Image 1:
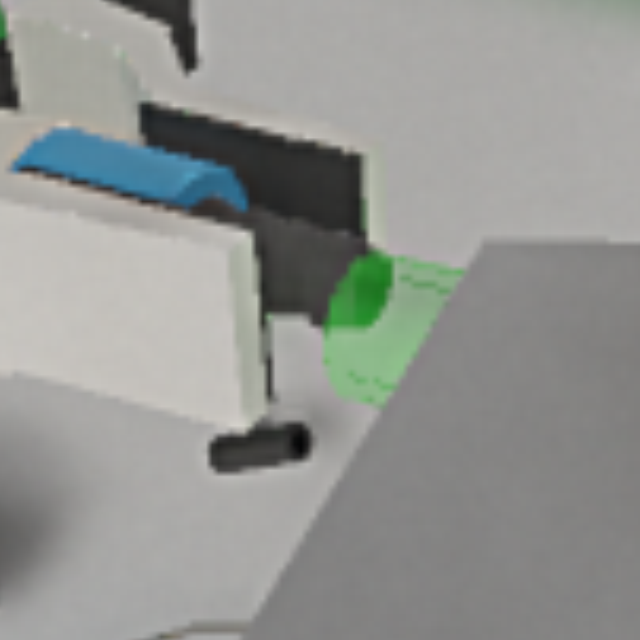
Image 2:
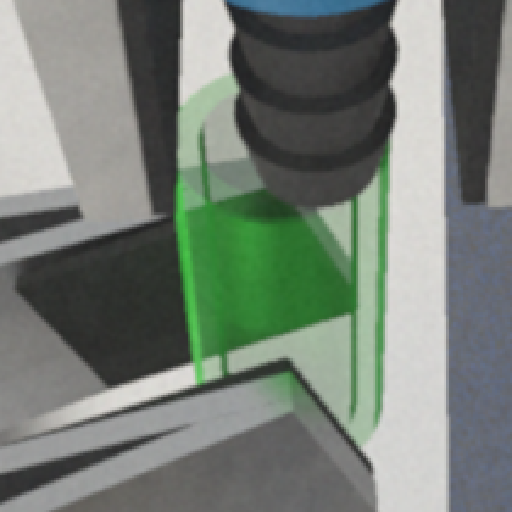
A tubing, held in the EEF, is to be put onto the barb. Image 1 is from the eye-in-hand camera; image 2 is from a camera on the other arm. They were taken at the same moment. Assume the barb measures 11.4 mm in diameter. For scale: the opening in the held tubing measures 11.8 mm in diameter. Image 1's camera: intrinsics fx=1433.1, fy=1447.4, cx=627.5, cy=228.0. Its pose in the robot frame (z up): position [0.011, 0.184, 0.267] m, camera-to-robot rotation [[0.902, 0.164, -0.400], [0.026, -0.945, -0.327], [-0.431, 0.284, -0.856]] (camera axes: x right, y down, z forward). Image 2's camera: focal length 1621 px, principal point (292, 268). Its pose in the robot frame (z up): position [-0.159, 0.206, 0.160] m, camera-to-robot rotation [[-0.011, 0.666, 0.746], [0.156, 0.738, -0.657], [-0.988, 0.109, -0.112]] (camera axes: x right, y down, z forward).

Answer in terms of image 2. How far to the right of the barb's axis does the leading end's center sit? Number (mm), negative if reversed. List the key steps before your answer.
Leading end at (278, 137), barb at (317, 160)
Gap along the axis ≈ 0.6 mm
Pushed straight on, it lands at (278, 132)
Its miss has a component of 37.3 px to the left
Scale that way ≈ 13.85 px/mm
Offset = 37.3 / 13.85 = 2.7 mm
Final answer: -2.7
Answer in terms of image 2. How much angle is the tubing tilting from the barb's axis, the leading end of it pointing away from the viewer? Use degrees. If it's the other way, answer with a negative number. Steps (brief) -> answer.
Leading end at (278, 137)
20 mm back along its center line: (286, 307)
If it were straight, that would be at (288, 297)
The difference has a component of 10.8 px toward the viewer
At about 9.84 px/mm, that's 10.8 / 9.84 = 1.1 mm
Its tail end leans asin(1.1 / 20) = 3° that way, so its leading end points away from the viewer
Final answer: +3
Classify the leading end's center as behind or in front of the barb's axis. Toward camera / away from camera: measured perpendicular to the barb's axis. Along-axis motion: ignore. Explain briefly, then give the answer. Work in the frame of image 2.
Image 2: leading end at (278, 137), barb at (317, 160)
Image 1: leading end at (364, 325), barb at (372, 290)
Let g be the gap along the axis, d the offset away from image 2's camera, and s the offset to the right in image 2
s ≈ -2.7 mm
In image 2 it looks -1.8 mm out along the axis: 0.65 g - 0.76 d - 0.01 s = -1.8
In image 1 it looks 0.2 mm out along the axis: 0.88 g + 0.27 d + 0.39 s = 0.2
Solving: g = 0.5 mm, d = 2.9 mm
Final answer: Behind
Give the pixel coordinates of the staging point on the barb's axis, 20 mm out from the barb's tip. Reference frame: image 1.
(533, 334)
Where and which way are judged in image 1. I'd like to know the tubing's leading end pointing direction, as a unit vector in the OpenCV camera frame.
[-0.92, -0.18, 0.36]
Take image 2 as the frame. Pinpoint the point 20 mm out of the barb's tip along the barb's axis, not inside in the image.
(322, 319)
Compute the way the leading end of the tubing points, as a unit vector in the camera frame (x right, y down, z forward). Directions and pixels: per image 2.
[-0.03, -0.64, -0.77]
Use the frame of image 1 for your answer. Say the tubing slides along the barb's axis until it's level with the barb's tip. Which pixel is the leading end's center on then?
(359, 323)
